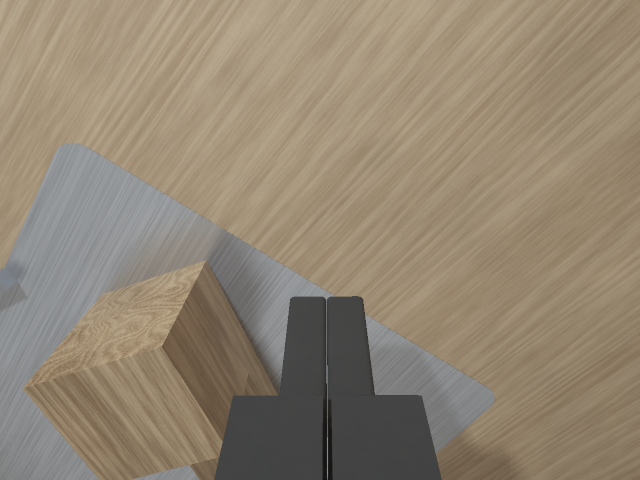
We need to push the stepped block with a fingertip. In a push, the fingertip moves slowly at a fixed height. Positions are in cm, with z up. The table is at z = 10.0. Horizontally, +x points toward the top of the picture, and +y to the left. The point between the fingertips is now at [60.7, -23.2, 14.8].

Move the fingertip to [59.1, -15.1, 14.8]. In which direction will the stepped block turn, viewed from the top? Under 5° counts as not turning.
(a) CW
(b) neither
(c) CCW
c

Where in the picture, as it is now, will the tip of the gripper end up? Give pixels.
[115, 346]

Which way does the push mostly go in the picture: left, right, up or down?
left

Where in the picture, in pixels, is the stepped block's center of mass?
[183, 386]

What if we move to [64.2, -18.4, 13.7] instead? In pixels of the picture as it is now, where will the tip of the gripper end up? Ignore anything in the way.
[192, 214]

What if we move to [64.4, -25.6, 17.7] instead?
[413, 260]

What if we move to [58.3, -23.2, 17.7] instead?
[326, 423]

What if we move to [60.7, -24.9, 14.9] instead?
[371, 312]

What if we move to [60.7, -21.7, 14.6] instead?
[286, 308]

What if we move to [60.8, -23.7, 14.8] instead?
[338, 310]
